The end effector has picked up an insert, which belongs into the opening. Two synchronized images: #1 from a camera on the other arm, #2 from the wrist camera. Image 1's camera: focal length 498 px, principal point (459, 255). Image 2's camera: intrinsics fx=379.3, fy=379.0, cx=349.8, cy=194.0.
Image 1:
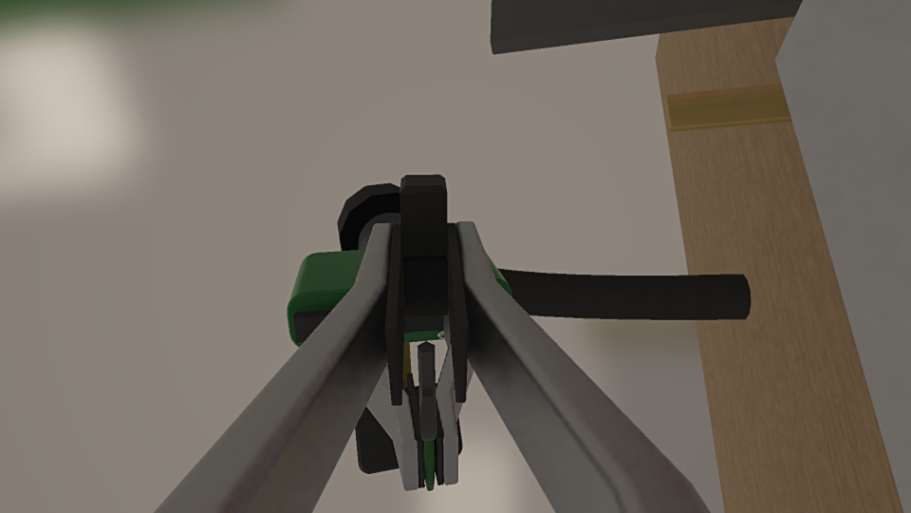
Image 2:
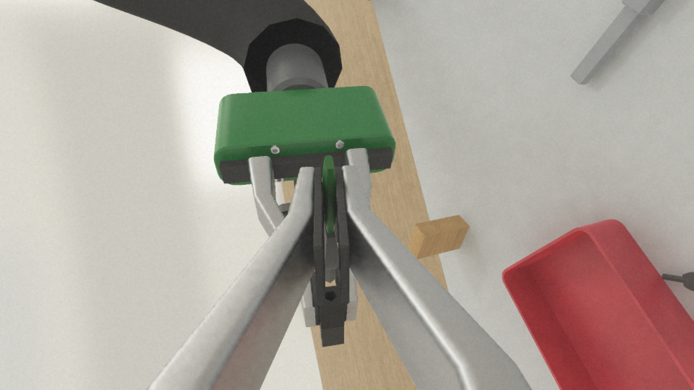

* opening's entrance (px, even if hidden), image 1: (426, 305)
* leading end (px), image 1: (426, 347)
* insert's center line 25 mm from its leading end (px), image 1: (428, 416)
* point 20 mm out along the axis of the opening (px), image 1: (428, 377)
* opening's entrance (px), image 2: (330, 295)
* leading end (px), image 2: (329, 277)
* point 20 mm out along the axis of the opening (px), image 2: (329, 260)
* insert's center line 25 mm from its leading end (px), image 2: (329, 235)
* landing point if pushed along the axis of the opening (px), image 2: (330, 298)
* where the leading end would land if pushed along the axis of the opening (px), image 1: (424, 303)
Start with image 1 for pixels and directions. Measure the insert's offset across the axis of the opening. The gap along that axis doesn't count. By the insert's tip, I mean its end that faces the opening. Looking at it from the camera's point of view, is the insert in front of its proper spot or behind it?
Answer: behind
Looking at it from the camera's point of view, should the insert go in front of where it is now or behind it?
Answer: front
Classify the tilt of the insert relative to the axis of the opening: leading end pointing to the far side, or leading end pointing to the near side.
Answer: near side
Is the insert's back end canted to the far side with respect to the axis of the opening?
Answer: yes
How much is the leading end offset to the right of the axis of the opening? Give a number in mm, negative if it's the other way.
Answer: -0.3
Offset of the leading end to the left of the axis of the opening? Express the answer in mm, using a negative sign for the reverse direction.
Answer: 0.3
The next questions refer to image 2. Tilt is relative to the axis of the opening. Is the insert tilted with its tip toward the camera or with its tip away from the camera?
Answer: It's tilted 7.8° with its tip away from the camera.
